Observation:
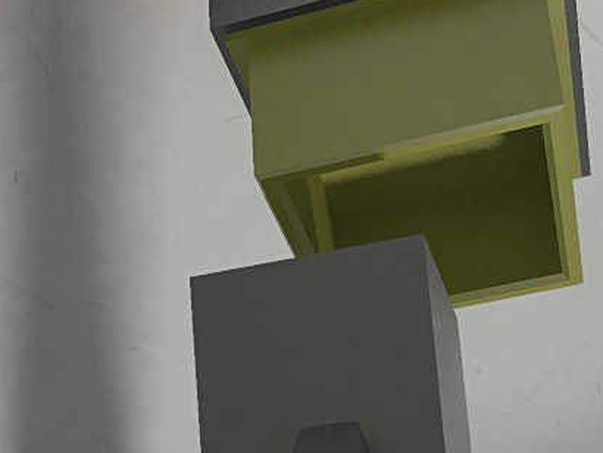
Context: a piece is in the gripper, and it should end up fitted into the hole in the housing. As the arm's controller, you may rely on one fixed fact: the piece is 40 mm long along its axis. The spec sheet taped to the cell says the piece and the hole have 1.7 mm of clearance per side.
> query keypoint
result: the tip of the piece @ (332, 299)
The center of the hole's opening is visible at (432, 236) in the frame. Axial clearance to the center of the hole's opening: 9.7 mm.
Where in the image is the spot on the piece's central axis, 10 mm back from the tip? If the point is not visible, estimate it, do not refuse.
(340, 385)
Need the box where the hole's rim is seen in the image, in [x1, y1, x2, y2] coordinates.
[282, 128, 563, 321]
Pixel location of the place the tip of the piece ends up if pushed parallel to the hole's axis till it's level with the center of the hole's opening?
(327, 227)
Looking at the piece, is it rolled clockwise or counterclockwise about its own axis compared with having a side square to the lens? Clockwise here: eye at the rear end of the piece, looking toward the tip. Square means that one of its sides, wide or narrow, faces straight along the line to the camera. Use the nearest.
Counterclockwise
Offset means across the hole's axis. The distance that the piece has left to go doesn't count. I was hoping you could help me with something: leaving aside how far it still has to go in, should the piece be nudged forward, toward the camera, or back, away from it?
back
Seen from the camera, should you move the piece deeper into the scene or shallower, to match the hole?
Deeper
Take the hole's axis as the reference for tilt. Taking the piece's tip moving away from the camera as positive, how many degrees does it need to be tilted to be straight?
11°
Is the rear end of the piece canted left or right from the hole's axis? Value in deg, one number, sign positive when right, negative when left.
0
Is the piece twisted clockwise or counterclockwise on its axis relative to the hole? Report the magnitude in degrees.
0°
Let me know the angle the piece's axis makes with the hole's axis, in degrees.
11
